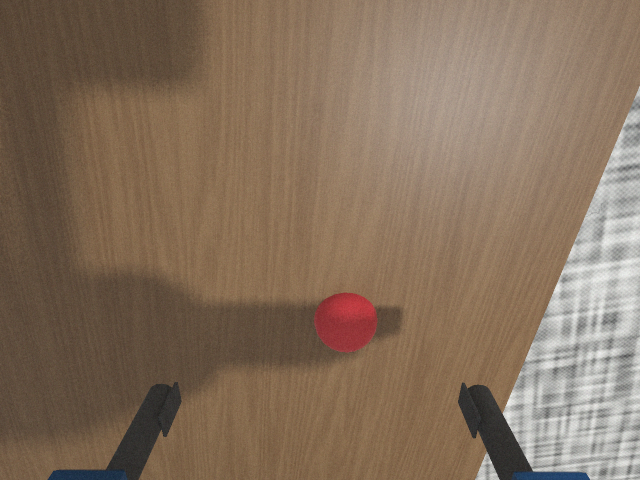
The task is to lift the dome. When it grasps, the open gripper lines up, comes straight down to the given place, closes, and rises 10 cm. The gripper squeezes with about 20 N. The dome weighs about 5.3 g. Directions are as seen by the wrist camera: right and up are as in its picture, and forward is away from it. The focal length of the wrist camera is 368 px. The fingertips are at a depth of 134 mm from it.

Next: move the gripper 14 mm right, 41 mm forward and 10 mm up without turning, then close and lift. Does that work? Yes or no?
No

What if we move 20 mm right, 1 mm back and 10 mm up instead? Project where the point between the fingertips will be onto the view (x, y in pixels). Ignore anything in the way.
(373, 364)

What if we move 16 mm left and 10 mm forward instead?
(279, 381)
